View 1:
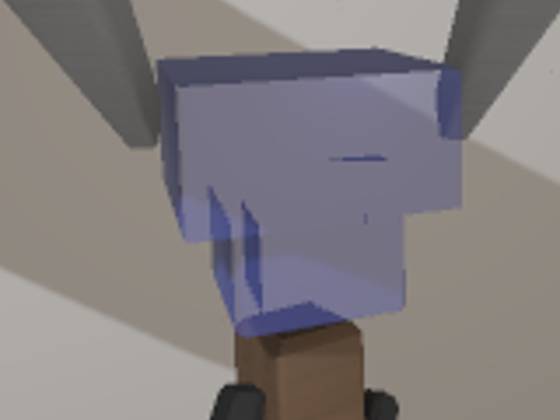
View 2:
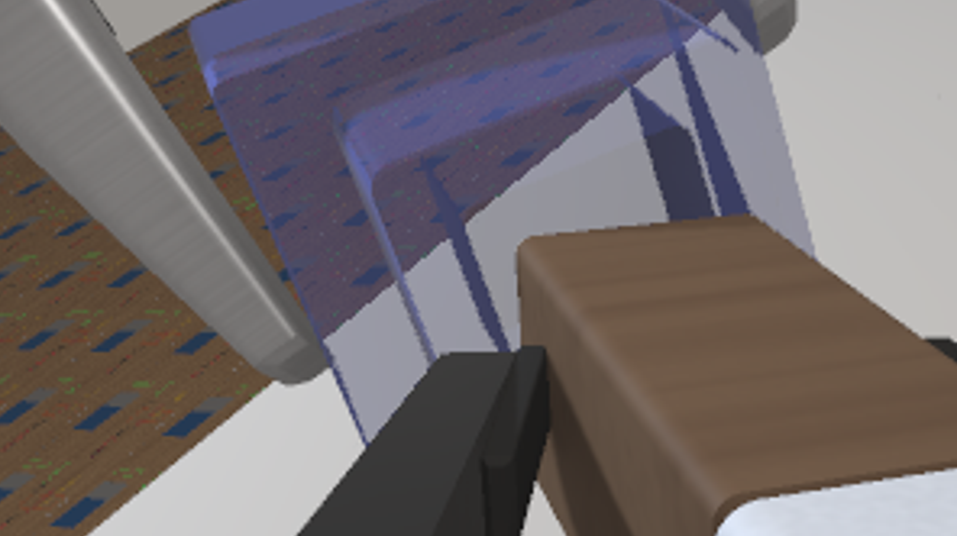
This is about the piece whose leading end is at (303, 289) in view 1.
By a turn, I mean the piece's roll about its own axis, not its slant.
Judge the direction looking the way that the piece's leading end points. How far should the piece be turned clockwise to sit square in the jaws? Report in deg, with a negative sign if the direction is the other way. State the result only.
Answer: 14.8
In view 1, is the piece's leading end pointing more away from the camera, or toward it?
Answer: away
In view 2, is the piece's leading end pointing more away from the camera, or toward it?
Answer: toward
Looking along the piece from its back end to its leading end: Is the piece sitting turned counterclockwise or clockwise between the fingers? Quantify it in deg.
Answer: 14.8 degrees counterclockwise
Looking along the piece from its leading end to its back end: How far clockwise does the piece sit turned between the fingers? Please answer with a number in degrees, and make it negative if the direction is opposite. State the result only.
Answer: 14.8
